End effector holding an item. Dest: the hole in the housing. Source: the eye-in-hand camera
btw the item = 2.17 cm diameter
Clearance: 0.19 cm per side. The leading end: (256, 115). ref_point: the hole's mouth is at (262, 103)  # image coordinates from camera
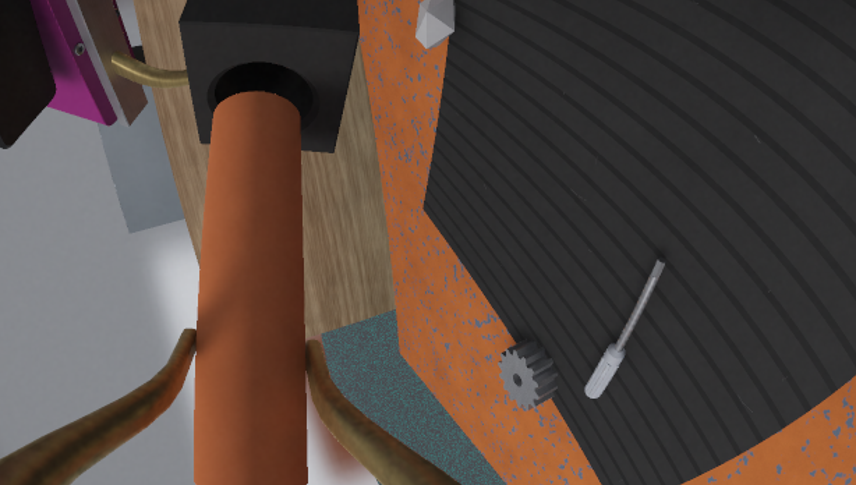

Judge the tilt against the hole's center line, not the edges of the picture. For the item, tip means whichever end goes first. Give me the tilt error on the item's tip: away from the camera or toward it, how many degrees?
Toward the camera, 3°
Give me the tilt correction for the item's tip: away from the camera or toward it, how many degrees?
Away from the camera, 3°
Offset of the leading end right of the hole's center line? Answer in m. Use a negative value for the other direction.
-0.0011
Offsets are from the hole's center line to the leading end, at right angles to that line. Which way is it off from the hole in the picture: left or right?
Left
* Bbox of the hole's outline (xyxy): [213, 66, 312, 134]
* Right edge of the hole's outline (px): (312, 110)
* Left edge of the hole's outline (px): (213, 97)
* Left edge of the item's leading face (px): (219, 113)
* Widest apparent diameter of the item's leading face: 75 px
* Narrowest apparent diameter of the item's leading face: 45 px
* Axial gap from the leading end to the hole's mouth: 0.0042 m
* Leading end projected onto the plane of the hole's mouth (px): (258, 103)
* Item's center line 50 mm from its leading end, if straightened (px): (232, 312)
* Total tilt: 5 degrees
